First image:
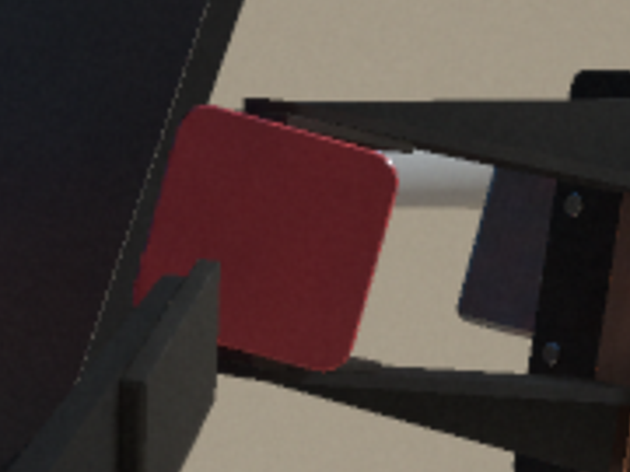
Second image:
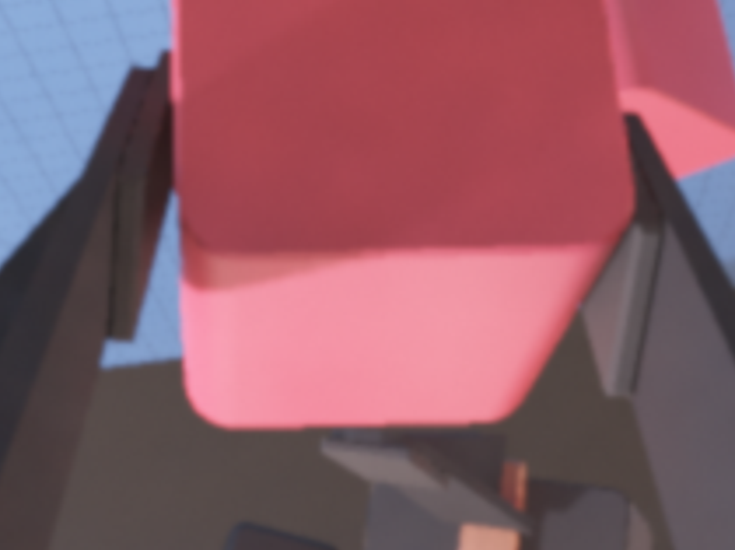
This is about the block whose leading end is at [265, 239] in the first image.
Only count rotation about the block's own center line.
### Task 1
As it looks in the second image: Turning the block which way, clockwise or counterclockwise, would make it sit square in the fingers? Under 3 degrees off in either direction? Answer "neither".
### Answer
clockwise

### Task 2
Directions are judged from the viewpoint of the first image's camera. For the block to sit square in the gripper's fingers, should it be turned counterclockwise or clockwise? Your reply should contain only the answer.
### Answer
counterclockwise

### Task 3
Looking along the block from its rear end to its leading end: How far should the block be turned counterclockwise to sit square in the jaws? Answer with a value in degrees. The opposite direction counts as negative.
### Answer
-8

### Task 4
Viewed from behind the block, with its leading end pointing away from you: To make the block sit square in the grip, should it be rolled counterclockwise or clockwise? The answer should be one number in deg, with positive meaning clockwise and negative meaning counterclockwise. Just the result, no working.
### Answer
+8
